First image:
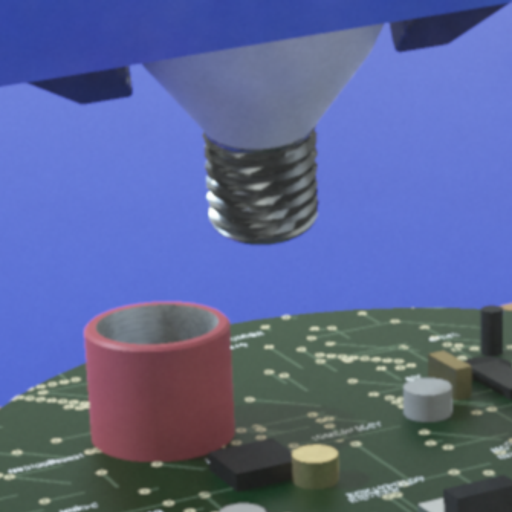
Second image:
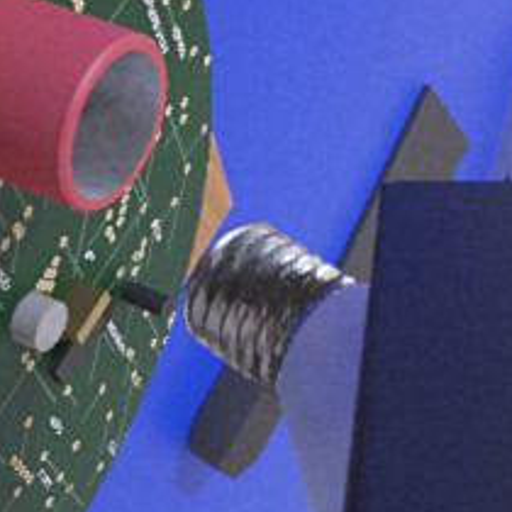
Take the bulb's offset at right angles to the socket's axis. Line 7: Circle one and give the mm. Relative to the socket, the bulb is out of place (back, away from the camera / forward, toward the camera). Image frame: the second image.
Back, away from the camera, 9 mm
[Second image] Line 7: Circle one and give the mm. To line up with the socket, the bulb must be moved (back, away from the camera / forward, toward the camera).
Forward, toward the camera, 9 mm
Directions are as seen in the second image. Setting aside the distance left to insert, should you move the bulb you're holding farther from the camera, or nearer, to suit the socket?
Nearer
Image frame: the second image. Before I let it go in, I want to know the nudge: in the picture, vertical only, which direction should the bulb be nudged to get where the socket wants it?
Up
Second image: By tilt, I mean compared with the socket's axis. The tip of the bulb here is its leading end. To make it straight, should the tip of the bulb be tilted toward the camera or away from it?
The tip should be tilted 13.7° toward the camera.
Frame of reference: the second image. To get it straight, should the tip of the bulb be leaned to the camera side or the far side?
Lean it 13.7° to the camera side.
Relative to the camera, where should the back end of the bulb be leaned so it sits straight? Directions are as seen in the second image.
Away from the camera
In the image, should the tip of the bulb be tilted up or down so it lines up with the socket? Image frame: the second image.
down
